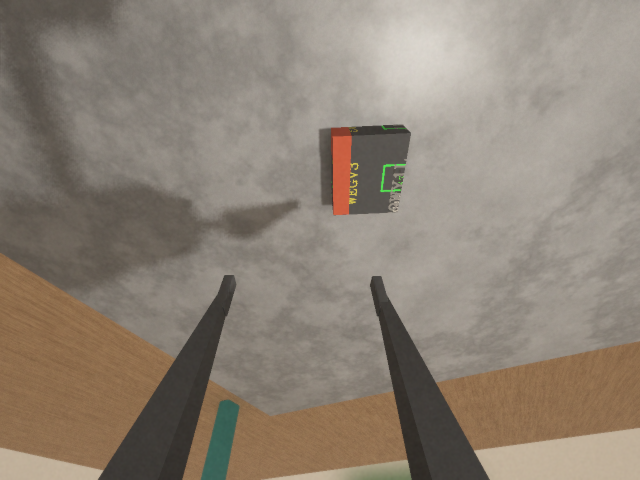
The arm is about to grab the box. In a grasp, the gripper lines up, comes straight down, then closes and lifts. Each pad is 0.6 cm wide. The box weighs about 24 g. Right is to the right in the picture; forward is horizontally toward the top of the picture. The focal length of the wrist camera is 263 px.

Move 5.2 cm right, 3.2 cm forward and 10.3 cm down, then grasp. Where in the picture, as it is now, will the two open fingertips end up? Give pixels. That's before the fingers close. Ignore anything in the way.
(319, 159) and (416, 161)

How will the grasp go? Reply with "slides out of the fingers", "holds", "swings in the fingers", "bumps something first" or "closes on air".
holds

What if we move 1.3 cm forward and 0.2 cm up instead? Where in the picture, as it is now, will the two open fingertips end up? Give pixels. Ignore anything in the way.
(229, 266) and (374, 267)

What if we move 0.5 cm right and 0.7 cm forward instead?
(241, 270) and (380, 271)

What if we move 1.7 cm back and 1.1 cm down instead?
(244, 285) and (364, 285)

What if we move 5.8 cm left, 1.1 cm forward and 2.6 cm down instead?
(149, 239) and (276, 240)

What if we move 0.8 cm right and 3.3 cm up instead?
(236, 328) and (397, 327)

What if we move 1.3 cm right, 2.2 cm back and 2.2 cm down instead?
(266, 277) and (379, 278)

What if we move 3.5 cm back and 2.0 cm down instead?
(251, 292) and (360, 293)

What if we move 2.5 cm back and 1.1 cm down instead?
(246, 293) and (363, 293)
